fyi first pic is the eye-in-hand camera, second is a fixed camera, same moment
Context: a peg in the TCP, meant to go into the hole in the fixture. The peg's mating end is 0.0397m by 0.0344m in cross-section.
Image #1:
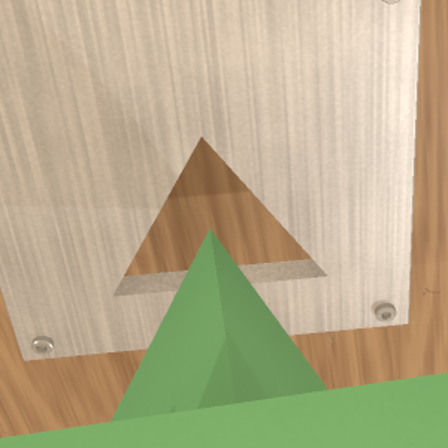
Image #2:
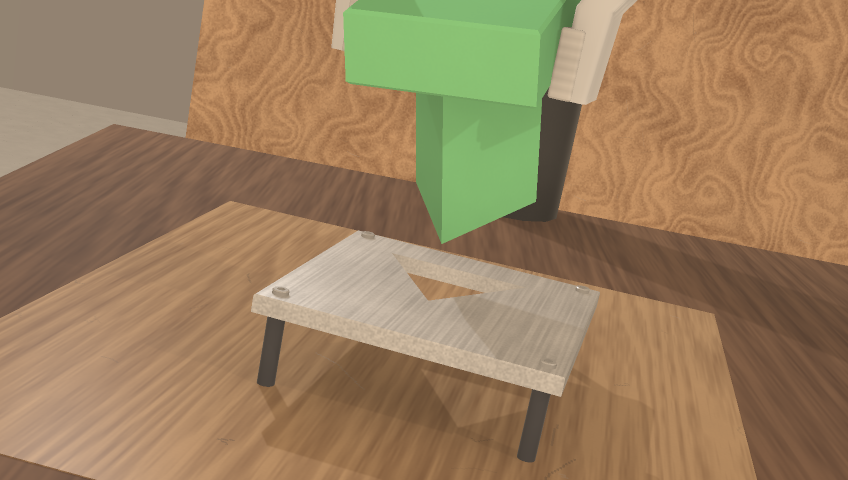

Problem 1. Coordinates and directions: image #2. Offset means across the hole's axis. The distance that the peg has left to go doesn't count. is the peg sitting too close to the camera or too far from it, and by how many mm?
too far from the camera, 3.5 mm
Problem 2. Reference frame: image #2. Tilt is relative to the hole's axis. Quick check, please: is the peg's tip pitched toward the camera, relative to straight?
No
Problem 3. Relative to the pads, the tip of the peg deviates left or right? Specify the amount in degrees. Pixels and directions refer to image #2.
right, 5°
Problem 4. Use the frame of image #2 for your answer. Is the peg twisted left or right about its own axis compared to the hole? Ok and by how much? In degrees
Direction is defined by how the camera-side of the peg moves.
left, 3°
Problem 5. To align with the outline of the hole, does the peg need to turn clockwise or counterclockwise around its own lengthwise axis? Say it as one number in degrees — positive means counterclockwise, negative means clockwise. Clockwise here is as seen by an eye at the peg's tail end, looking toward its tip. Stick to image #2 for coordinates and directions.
3
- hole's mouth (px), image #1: x=214, y=240
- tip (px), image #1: x=217, y=349
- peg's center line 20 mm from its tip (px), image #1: x=228, y=432
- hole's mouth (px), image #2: x=448, y=279
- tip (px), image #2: x=464, y=208
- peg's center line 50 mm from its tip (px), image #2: x=467, y=55
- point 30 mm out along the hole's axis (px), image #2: x=467, y=186
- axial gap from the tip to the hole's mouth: 2.24 cm
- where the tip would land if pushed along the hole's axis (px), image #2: x=450, y=276
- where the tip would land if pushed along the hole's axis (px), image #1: x=217, y=253
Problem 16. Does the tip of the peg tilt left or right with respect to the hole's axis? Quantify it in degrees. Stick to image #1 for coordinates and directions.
left, 4°
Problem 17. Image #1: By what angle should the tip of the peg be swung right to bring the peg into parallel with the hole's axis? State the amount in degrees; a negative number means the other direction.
4
